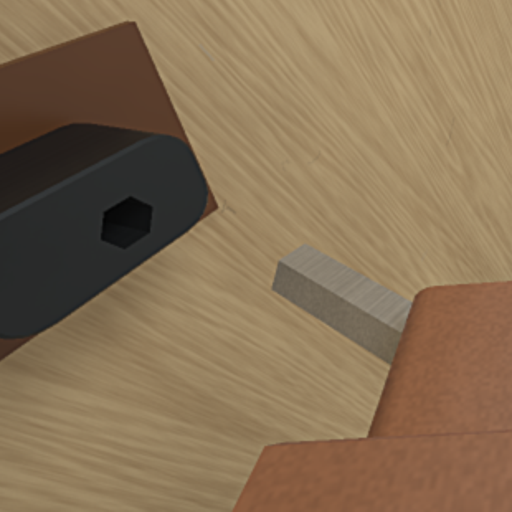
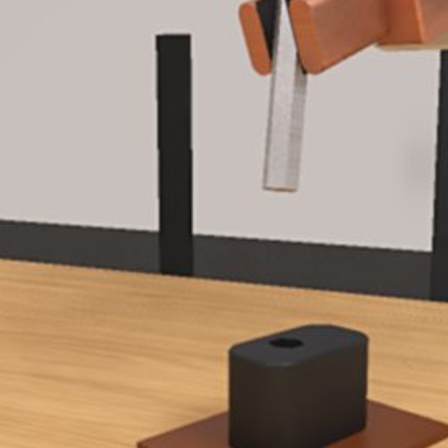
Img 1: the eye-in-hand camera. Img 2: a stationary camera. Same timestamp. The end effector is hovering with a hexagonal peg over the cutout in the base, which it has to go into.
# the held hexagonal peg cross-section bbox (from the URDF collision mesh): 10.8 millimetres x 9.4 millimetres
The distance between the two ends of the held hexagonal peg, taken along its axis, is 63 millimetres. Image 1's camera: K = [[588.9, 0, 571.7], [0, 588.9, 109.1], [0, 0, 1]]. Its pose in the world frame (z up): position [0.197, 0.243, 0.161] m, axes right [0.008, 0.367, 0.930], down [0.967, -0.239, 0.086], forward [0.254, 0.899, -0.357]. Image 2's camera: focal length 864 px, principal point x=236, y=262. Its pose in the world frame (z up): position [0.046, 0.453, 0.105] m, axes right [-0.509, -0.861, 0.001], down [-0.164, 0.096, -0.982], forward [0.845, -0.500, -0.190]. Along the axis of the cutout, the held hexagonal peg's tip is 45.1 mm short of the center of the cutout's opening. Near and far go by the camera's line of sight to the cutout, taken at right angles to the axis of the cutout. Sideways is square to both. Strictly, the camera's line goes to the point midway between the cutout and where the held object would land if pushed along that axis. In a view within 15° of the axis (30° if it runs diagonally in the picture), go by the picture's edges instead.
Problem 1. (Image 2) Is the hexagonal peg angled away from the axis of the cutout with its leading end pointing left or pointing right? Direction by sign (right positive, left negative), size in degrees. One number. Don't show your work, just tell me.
-4

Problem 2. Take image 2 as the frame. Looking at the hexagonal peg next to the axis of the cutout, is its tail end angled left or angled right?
Right

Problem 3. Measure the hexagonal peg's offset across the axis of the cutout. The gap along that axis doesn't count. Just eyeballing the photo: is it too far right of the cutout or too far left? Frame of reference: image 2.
It's too far left.

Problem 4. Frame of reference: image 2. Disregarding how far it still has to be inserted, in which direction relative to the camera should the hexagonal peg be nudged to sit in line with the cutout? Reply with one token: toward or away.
toward

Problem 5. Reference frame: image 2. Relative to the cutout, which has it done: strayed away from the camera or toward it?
away

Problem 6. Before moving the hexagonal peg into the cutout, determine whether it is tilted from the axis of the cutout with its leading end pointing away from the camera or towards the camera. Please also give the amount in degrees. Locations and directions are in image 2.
Towards, 11°

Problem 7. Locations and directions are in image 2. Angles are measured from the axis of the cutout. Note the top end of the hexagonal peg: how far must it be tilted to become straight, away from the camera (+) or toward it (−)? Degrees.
-11°

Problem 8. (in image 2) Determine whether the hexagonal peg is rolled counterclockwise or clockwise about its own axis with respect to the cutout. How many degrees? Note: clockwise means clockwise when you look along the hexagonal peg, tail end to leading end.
Clockwise, 2°

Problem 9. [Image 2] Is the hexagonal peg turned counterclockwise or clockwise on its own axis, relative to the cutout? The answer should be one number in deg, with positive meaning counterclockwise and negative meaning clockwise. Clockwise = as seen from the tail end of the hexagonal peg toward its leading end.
-2

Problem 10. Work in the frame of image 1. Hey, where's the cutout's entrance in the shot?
x=127, y=222

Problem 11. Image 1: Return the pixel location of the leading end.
x=296, y=270

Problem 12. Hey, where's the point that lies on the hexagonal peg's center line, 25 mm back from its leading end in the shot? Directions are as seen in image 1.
x=391, y=326

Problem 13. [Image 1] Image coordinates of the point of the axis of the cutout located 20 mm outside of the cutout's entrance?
x=194, y=238

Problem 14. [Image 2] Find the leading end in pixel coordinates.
x=279, y=190

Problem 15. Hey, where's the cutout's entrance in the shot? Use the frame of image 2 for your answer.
x=286, y=343

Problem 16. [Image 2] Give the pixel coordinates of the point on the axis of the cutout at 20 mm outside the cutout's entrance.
x=287, y=277

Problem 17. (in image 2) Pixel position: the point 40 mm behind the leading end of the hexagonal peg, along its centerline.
x=291, y=52

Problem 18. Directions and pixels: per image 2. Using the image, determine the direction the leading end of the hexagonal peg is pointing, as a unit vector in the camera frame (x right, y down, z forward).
[-0.08, 1.00, 0.00]

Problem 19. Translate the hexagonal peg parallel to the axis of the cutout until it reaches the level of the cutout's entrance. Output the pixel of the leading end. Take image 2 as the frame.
x=278, y=341

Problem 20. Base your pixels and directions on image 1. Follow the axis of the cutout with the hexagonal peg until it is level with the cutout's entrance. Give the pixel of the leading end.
x=135, y=231
